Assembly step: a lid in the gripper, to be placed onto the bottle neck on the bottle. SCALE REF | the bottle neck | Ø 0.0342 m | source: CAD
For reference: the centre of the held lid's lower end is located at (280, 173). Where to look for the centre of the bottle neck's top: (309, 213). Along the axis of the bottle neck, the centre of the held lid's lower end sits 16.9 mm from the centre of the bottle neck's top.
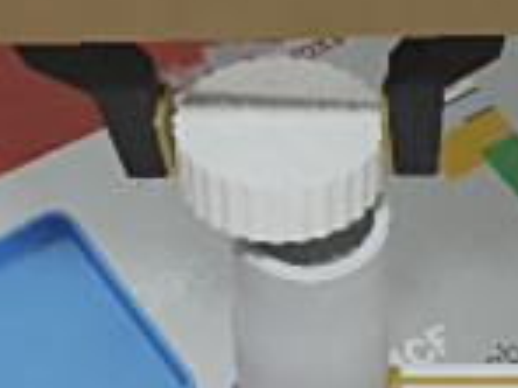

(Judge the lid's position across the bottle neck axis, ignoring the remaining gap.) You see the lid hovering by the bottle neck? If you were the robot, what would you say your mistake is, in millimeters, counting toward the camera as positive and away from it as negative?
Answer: +2 mm
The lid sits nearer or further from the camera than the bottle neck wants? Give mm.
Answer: Nearer, 2 mm.
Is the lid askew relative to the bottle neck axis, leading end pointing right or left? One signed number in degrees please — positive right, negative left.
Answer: -1
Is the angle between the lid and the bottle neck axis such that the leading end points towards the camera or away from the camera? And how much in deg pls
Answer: Towards, 11°
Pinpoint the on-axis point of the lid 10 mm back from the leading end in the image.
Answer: (279, 134)
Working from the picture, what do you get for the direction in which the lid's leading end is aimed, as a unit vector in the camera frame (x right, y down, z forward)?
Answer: [0.00, 0.69, 0.72]
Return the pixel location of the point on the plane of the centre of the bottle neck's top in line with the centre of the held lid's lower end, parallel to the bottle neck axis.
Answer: (282, 223)
